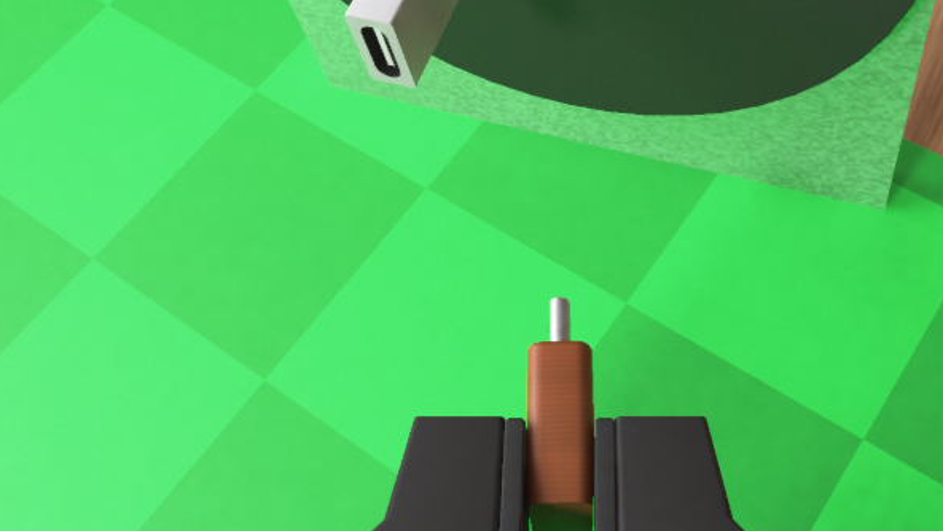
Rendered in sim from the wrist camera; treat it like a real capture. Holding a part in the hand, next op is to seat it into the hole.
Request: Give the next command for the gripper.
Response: Tilt the part's tail end 18.0° left and 8.4° away from the camera, pivoting on its tip. Twist it 5.8° counterclockwise, as seen from its tail end. Shift the part 31 mm left and 16 mm towards the camera. Then slide it straight in.
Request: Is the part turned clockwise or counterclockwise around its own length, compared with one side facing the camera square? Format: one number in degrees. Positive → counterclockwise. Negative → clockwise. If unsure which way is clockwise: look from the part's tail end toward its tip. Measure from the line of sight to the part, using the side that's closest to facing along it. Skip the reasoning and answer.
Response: 0.8
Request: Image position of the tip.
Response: x=560, y=311
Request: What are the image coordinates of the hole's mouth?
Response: x=381, y=52
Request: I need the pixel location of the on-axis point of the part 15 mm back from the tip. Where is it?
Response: x=561, y=431
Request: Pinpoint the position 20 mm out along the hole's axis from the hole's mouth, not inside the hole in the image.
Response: x=303, y=201
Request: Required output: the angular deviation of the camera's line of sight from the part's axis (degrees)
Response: 64.0
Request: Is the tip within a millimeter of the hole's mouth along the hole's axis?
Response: no
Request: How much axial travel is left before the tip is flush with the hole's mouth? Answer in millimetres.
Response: 14 mm
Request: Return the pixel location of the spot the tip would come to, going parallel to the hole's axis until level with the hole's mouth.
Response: x=595, y=215
